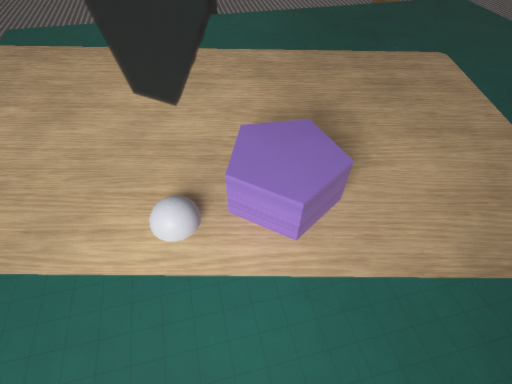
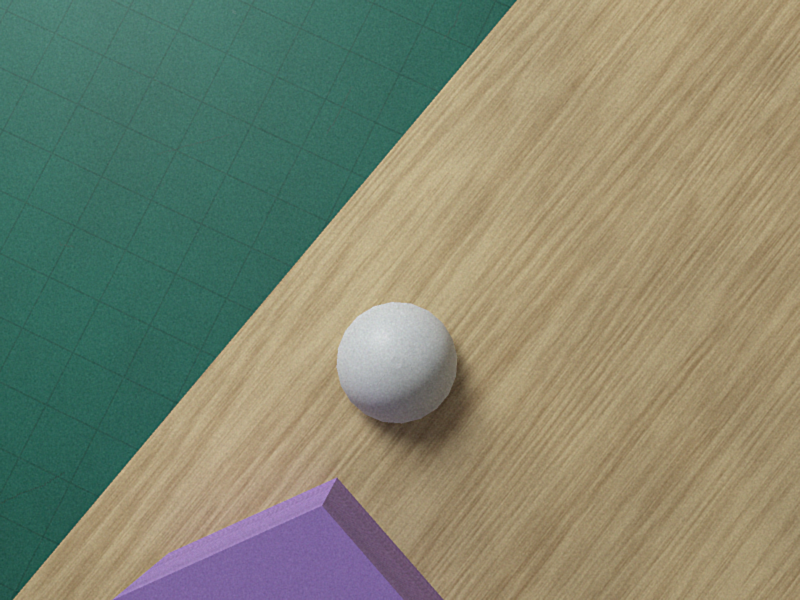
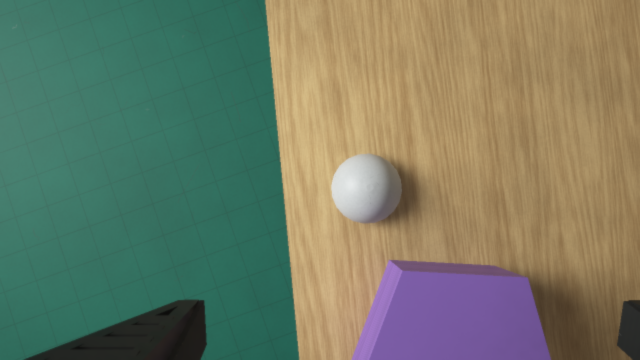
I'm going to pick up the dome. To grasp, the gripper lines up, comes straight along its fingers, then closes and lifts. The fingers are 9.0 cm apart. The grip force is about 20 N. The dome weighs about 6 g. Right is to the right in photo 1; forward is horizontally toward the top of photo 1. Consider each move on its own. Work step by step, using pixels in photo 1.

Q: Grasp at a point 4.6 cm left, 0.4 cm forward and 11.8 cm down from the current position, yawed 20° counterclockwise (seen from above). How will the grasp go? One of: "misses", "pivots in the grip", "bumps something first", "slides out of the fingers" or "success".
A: Open fingertips: [150, 167] and [153, 276]
Their height above the table: 0.9 cm
Way in: clear.
The fingers overlap it by 0.9 cm from their tips.
They meet a corner or a slope.
That's too steep for friction to hold.
Answer: slides out of the fingers

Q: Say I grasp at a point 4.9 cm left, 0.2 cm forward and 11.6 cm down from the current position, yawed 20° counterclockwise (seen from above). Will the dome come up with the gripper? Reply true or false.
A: Open fingertips: [145, 167] and [147, 277]
Their height above the table: 1.1 cm
Way in: clear.
The fingers overlap it by 0.4 cm from their tips.
They meet a corner or a slope.
That's too steep for friction to hold.
Answer: false
